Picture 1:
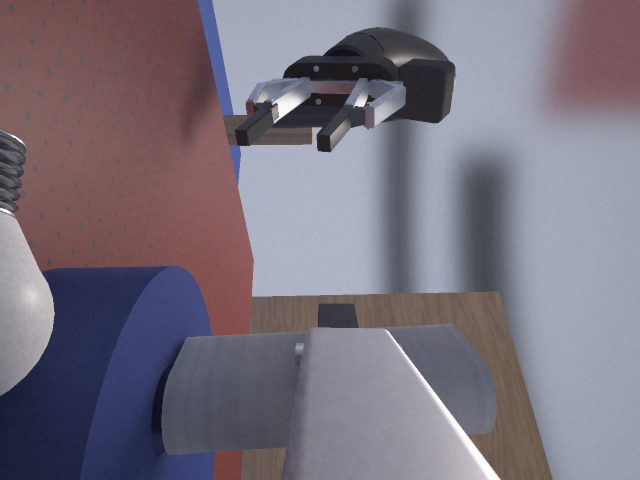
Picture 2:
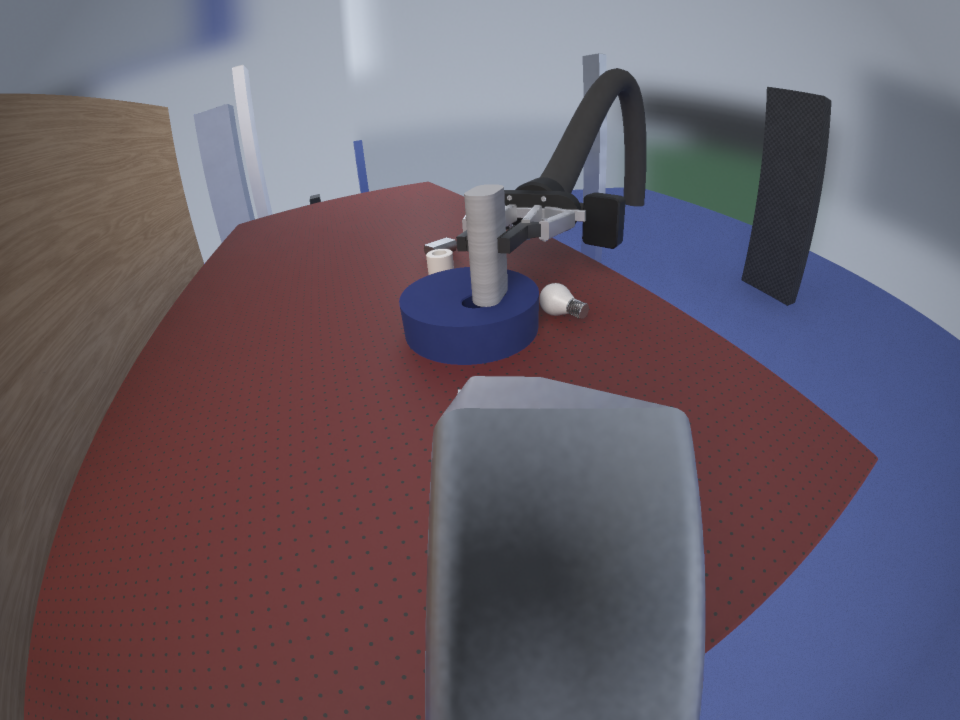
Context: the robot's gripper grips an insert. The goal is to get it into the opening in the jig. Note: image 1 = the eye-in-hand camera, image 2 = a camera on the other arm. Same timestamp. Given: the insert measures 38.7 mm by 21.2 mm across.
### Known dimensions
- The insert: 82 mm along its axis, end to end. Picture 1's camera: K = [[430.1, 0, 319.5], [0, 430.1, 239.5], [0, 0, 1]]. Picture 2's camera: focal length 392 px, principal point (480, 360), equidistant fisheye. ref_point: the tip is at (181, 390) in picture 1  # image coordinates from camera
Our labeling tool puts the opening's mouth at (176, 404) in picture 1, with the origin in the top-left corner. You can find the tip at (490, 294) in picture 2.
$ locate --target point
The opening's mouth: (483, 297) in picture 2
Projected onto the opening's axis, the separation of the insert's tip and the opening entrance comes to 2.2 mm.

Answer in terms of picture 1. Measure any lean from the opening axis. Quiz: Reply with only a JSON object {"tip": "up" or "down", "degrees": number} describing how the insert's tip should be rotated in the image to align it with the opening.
{"tip": "up", "degrees": 2}
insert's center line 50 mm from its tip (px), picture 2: (487, 233)
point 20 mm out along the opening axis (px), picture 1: (246, 402)
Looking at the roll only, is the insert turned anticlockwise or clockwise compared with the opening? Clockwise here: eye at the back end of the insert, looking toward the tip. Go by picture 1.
anticlockwise
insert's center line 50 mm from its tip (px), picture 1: (357, 379)
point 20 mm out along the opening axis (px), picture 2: (482, 273)
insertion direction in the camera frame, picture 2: [0.06, 0.82, 0.57]
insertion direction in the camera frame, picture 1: [-1.00, 0.02, -0.03]
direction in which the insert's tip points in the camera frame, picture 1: [-1.00, 0.04, -0.07]
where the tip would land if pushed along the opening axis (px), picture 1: (173, 390)
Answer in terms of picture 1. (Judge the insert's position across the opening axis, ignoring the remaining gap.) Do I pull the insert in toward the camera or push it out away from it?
Push it out away from the camera, 4.0 mm.
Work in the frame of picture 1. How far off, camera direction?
4.0 mm too close to the camera.
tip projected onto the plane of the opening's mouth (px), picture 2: (490, 297)
